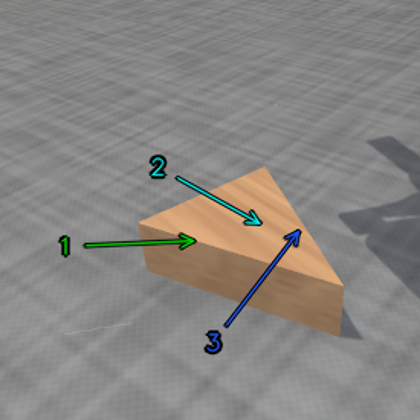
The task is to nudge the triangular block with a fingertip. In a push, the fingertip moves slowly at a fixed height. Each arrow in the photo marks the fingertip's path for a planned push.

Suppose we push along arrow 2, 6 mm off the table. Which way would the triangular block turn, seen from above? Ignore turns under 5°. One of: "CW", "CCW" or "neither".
CW
